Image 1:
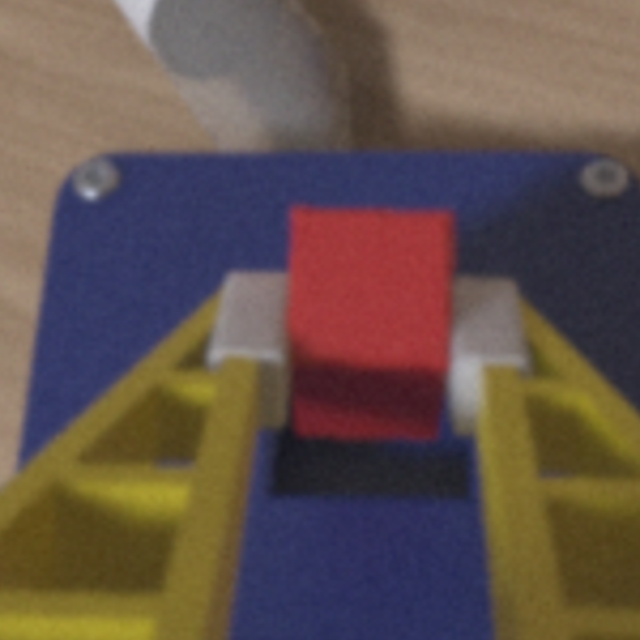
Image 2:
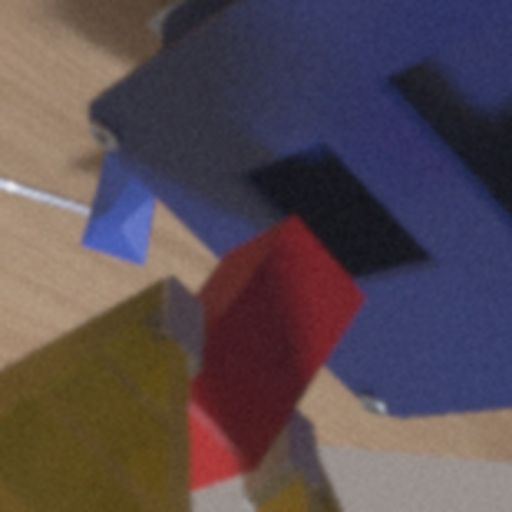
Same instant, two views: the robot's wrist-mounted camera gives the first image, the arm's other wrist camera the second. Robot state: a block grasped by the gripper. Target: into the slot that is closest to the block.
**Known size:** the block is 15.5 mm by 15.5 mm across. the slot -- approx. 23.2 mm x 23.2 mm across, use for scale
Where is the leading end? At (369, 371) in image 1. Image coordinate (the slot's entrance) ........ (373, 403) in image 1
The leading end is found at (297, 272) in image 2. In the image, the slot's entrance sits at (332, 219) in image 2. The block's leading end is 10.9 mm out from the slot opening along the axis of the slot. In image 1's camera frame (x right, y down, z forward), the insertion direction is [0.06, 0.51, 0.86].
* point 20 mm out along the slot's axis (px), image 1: (366, 319)
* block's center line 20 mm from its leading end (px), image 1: (370, 326)
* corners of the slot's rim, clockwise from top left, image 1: (281, 318), (471, 319), (470, 493), (270, 491)
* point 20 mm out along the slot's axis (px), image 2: (255, 320)
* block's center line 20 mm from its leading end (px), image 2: (232, 365)
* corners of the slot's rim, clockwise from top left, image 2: (239, 179), (321, 144), (431, 262), (342, 285)
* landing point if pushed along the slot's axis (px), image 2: (338, 217)
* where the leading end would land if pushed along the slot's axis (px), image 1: (373, 414)

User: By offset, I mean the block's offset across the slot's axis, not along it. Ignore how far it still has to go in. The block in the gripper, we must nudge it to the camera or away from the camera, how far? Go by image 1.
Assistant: Away from the camera, 1.5 mm.

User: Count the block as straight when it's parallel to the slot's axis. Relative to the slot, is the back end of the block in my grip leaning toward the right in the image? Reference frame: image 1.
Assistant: Yes

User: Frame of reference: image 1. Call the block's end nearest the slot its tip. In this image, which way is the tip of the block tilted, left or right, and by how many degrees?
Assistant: Left, 2 degrees

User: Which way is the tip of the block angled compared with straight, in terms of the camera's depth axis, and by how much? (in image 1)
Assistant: Away from the camera, 15°
